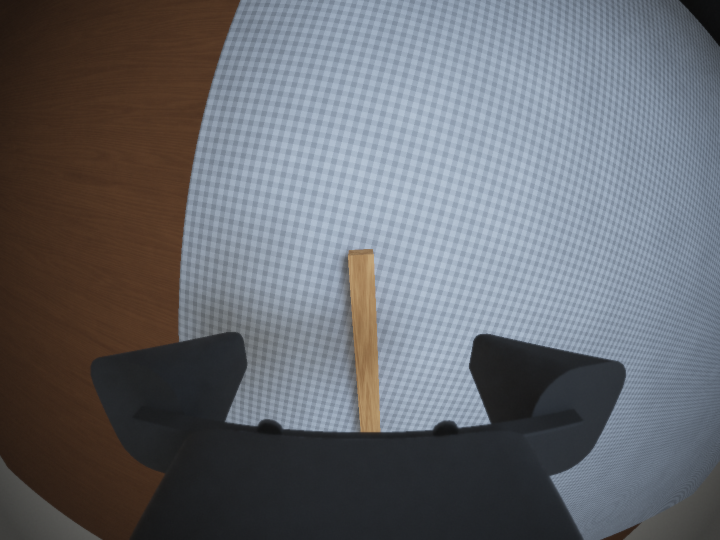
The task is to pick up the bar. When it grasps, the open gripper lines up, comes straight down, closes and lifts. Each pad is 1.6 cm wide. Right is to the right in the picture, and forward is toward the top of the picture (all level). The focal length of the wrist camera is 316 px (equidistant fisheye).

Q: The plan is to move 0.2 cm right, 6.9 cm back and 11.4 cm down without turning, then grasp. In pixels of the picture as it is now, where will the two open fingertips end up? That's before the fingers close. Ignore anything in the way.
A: [308, 354] and [414, 355]

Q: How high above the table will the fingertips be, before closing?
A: 0.7 cm

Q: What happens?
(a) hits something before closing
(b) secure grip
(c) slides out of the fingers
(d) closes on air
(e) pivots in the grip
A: b

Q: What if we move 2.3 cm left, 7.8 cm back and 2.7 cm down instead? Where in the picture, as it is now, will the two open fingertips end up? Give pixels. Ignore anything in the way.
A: [247, 442] and [391, 450]

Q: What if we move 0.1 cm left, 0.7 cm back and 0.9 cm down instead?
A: [252, 354] and [458, 356]
